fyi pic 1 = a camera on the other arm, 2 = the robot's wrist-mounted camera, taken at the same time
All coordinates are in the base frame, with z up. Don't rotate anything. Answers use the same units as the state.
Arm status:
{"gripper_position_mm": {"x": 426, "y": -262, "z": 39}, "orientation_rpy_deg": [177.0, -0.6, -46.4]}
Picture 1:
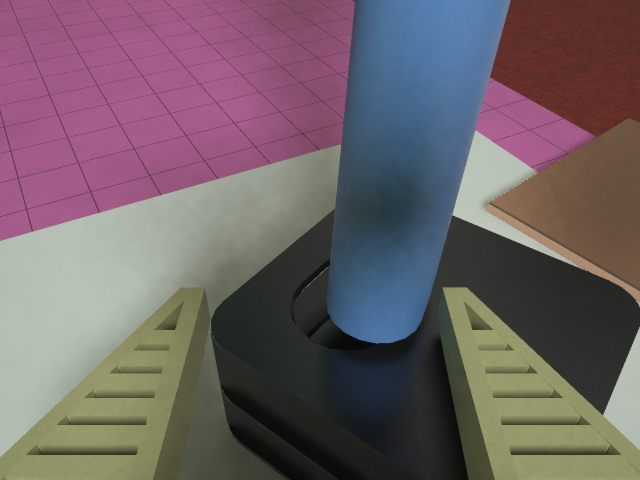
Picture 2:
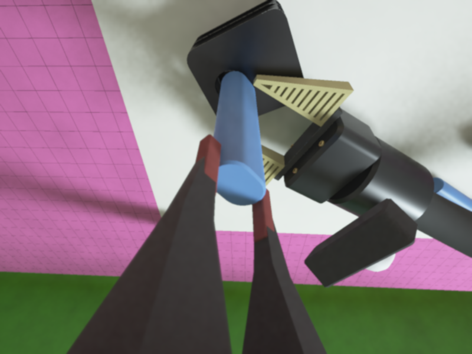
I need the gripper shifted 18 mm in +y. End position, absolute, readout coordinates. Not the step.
{"x": 426, "y": -244, "z": 39}
